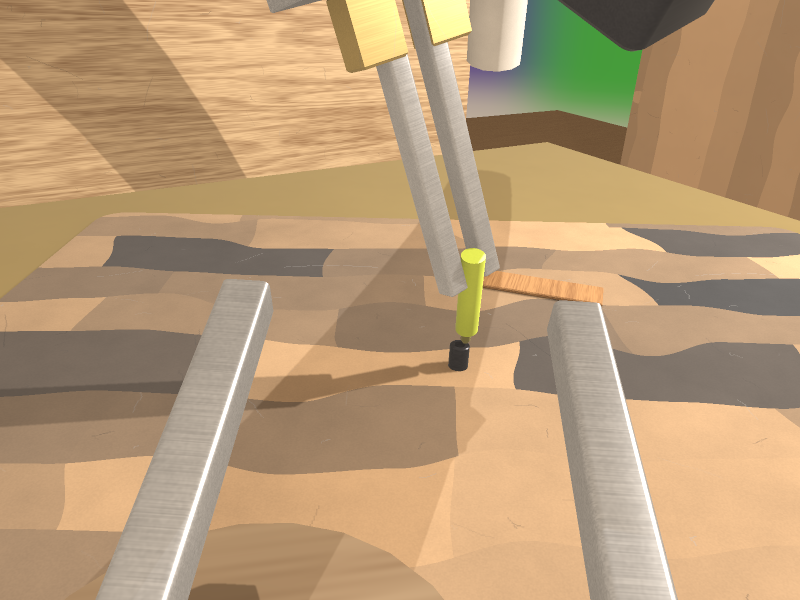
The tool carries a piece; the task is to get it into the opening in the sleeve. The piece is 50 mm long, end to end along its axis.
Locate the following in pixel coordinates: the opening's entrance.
(459, 344)

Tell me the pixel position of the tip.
(465, 341)

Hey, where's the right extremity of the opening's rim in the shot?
(465, 345)

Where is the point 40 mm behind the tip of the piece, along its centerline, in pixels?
(471, 274)

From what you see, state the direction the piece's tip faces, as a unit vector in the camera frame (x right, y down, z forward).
[0.01, 0.73, 0.68]

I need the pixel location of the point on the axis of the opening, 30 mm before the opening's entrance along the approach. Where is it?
(465, 284)

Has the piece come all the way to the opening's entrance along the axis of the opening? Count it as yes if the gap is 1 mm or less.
Yes

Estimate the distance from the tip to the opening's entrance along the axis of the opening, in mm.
1 mm

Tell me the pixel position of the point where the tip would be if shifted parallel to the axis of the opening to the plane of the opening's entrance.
(465, 342)

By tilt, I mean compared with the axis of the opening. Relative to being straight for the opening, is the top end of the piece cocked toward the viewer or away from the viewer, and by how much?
Toward the viewer, 16°

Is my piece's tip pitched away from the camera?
Yes.

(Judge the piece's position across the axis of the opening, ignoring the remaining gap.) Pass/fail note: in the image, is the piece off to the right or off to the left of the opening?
Off to the right

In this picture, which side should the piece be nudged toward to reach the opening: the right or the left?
It should be nudged toward the left.

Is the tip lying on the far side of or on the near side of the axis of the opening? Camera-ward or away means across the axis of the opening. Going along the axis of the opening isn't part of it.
Far side
